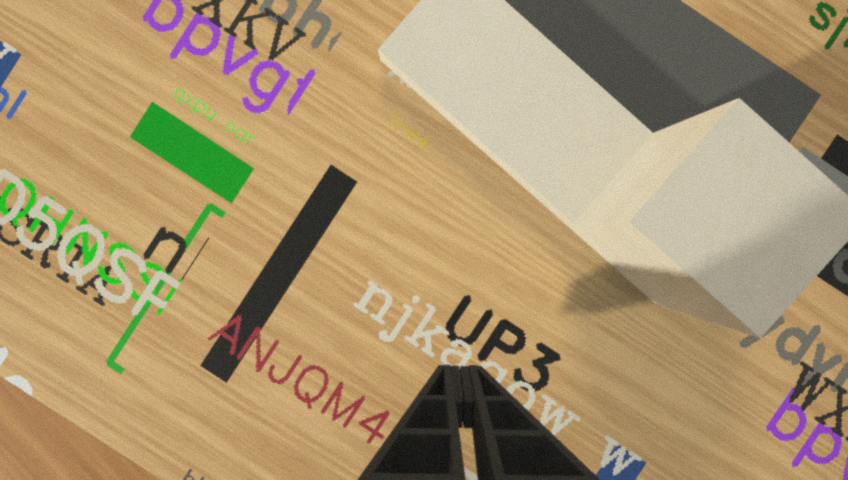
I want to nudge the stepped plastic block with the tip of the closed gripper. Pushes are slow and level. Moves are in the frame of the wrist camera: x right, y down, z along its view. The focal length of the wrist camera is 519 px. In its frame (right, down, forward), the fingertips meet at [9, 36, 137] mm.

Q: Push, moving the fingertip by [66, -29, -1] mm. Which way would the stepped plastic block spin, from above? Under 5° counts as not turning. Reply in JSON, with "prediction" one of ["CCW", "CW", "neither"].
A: {"prediction": "CCW"}
